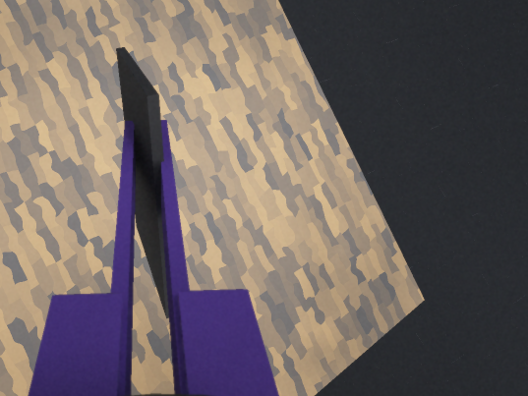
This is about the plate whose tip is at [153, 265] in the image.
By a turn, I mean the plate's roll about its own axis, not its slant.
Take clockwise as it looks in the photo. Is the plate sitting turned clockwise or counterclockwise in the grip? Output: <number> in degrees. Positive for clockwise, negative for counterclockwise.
-14
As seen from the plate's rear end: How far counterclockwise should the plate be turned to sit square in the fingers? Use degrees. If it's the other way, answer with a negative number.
-14
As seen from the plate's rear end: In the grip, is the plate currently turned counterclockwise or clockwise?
Counterclockwise
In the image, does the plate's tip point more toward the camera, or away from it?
Away
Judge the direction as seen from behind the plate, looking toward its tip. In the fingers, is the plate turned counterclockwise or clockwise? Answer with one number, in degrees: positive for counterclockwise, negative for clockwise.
14
